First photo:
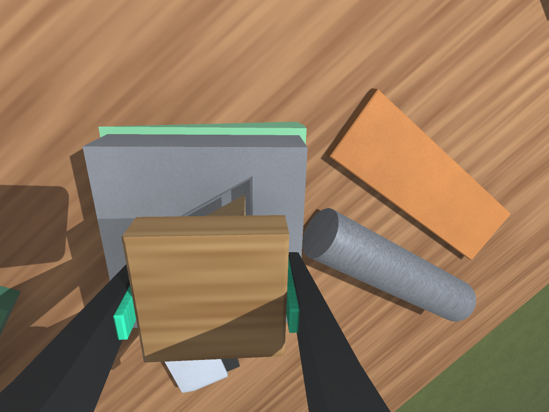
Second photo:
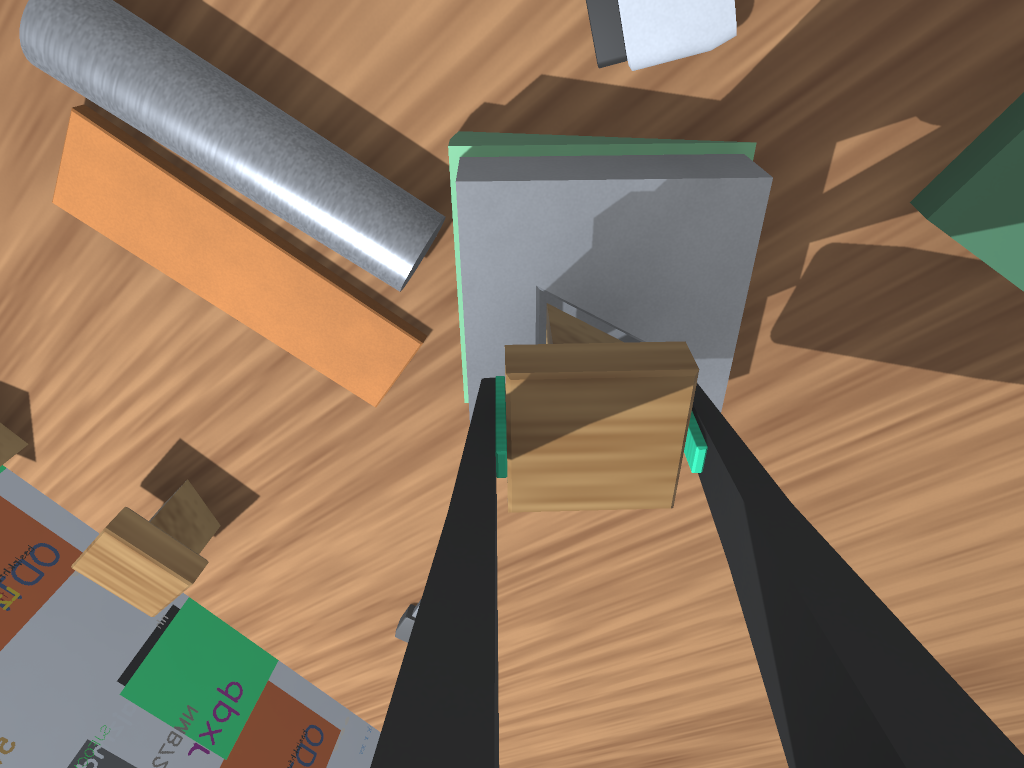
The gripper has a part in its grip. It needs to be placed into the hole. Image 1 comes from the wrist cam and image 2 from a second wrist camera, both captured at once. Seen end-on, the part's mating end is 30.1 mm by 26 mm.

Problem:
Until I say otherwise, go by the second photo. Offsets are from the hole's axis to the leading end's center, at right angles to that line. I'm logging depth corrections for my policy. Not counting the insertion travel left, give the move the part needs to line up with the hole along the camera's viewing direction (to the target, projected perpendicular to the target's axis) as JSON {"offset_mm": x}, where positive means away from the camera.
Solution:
{"offset_mm": 1}

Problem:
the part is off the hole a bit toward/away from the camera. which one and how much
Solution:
toward, 1 mm
